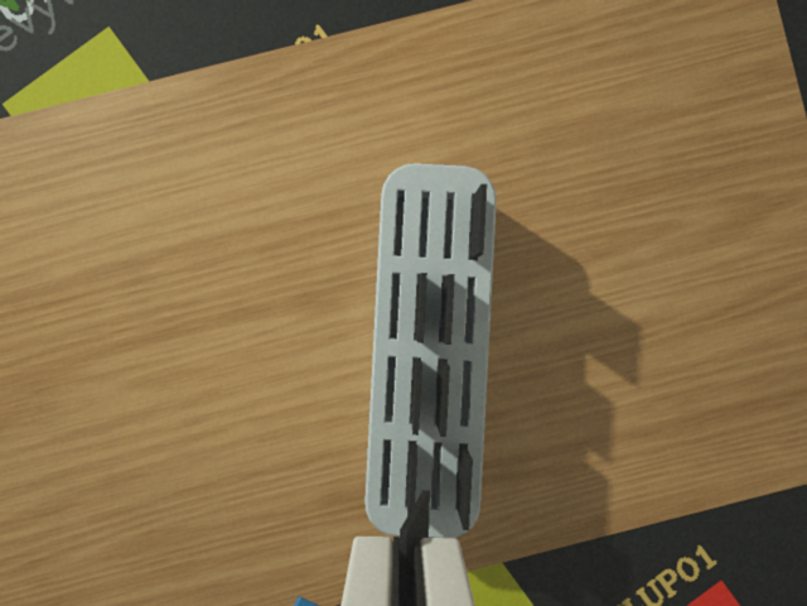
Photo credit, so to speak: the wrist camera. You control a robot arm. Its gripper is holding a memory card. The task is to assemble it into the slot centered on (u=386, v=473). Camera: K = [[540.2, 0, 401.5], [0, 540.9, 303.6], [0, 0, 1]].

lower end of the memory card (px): (425, 530)
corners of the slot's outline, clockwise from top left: (384, 440), (391, 440), (388, 506), (380, 506)
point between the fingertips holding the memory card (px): (405, 572)
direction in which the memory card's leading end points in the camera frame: [0.22, 0.03, 0.98]
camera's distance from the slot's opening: 21.2 cm
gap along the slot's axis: 40.1 mm
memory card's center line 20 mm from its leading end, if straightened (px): (429, 561)
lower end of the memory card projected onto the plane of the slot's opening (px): (420, 486)
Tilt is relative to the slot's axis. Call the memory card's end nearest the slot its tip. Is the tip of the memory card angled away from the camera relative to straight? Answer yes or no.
yes
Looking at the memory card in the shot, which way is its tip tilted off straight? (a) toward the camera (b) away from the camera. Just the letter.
b
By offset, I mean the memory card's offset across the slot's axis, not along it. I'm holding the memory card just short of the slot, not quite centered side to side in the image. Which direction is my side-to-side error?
Rightward.
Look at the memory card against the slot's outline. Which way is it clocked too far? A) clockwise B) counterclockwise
B
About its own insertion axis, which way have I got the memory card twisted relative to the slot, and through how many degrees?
Counterclockwise, through 2 degrees.
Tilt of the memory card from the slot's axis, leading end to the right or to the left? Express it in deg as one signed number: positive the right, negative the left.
13
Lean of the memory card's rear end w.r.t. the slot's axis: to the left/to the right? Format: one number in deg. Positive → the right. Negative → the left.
-13
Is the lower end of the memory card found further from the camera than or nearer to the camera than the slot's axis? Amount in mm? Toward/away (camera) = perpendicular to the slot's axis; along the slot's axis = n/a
5.1 mm further
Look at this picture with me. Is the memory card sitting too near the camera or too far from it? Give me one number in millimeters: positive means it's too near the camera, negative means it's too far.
-5.1 mm
